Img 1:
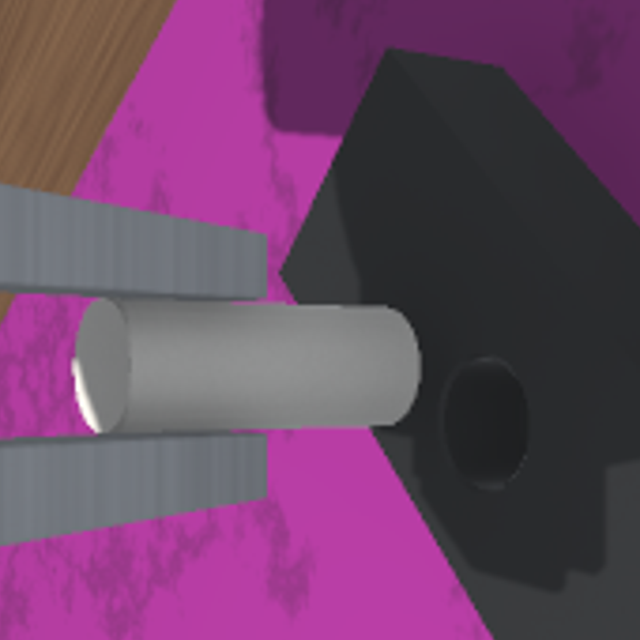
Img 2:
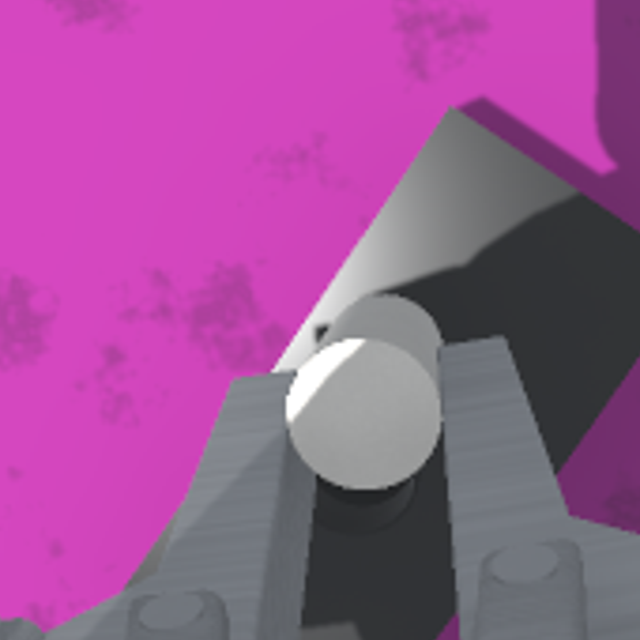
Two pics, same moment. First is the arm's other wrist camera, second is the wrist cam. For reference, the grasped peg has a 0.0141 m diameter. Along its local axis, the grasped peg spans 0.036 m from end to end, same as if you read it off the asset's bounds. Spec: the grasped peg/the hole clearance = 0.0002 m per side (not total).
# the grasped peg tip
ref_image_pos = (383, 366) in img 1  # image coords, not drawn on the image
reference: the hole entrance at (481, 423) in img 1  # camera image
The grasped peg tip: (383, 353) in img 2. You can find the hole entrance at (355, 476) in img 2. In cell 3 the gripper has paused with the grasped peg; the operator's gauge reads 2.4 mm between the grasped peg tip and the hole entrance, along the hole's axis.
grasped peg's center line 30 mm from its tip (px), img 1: (156, 365)
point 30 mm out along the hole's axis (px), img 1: (248, 429)
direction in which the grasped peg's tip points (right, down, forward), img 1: [0.83, 0.00, 0.56]
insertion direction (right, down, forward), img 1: [0.83, 0.00, 0.56]
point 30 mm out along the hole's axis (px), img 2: (334, 550)
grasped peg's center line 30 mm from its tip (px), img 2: (368, 401)
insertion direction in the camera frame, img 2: [0.06, 0.03, 1.00]
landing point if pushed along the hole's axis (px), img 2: (384, 349)
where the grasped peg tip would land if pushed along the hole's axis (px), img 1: (400, 366)
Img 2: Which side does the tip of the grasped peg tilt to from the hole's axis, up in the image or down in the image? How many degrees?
0°
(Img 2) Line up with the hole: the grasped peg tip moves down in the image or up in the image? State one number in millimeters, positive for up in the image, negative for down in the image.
-16
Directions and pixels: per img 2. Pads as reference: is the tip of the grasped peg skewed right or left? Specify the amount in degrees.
0°
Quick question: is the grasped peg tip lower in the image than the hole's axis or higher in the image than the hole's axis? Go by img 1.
higher
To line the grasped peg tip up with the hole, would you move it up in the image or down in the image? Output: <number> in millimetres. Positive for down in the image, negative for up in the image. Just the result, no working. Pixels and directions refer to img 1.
+7
